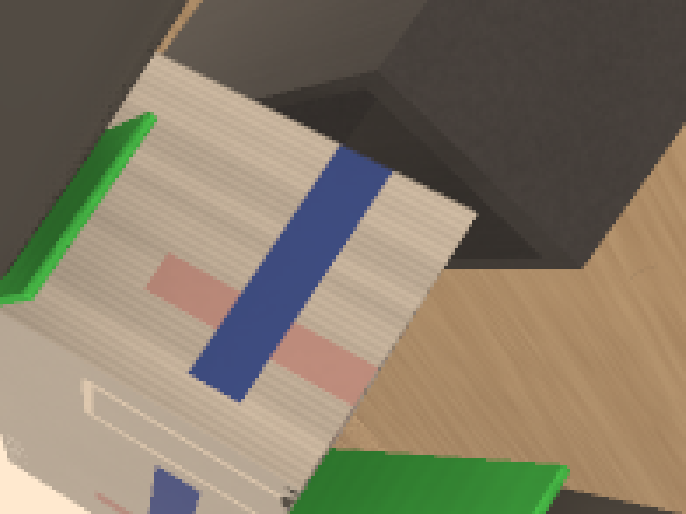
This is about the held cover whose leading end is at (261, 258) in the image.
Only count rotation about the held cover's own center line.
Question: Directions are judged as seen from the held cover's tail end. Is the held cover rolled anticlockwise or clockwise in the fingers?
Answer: anticlockwise
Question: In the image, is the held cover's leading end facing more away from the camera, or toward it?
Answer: away
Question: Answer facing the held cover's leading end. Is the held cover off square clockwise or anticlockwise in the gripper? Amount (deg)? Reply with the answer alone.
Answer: clockwise, 30°
